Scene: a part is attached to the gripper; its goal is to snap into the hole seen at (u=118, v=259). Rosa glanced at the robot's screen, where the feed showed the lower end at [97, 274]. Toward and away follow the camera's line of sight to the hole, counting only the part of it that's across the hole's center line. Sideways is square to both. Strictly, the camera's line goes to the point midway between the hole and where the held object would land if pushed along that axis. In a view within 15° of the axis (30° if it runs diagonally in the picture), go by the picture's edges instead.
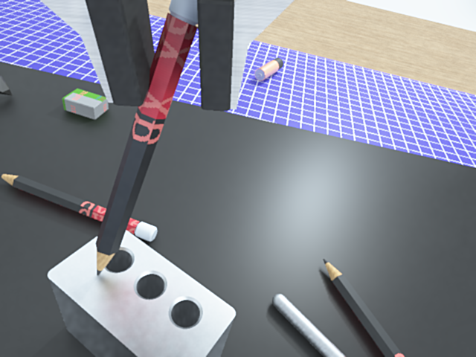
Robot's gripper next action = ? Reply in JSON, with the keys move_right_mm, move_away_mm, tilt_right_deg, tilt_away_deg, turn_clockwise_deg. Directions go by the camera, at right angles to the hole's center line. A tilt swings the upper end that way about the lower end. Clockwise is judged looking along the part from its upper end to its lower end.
{"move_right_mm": 8.3, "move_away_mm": 5.3, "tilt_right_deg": -19, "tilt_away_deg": -9, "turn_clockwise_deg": 0}

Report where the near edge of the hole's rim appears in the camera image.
[120, 270]

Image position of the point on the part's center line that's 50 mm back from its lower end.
[133, 167]

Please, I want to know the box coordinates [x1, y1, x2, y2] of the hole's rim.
[104, 248, 132, 271]

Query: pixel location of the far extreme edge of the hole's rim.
[116, 248]

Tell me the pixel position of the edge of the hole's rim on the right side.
[132, 256]

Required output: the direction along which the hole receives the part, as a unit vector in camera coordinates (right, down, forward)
[-0.17, 0.73, 0.66]

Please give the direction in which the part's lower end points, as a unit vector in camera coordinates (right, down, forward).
[-0.40, 0.82, 0.40]

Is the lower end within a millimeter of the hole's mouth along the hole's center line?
yes

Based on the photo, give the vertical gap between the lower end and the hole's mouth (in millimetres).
0.3 mm

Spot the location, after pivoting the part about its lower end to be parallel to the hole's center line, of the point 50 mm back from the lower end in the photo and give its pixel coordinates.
[80, 181]

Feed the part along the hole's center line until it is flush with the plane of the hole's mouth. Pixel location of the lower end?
[97, 275]
